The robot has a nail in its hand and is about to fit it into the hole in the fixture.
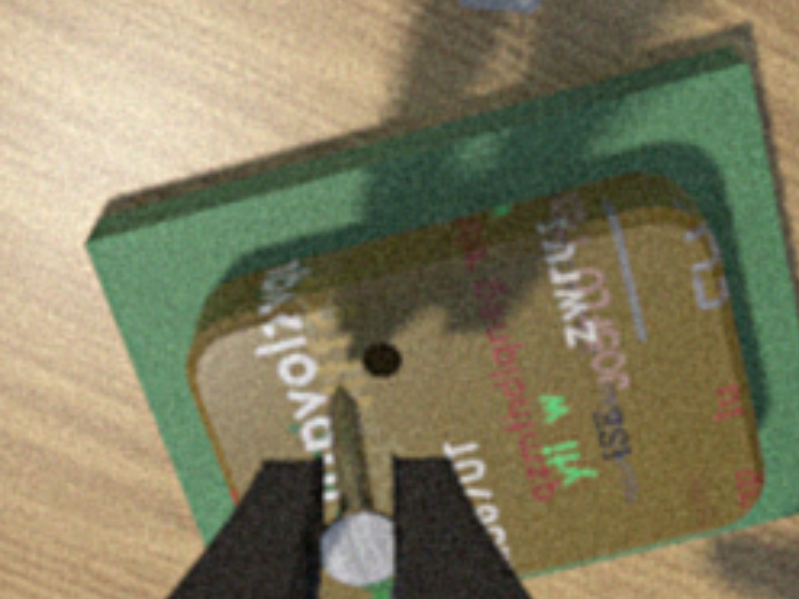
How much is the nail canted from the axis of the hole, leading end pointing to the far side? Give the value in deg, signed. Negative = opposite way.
0

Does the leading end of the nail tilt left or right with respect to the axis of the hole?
left

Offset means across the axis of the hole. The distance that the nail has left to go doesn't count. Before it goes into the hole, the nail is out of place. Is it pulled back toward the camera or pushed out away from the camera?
Pushed out
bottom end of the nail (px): [339, 385]
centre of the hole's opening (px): [382, 360]
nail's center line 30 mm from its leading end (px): [358, 519]
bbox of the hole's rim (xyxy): [361, 342, 402, 378]
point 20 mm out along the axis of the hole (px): [383, 440]
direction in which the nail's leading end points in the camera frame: [-0.08, -0.37, 0.93]
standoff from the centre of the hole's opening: 4.0 mm
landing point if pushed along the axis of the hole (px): [340, 370]
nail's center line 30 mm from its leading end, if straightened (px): [333, 520]
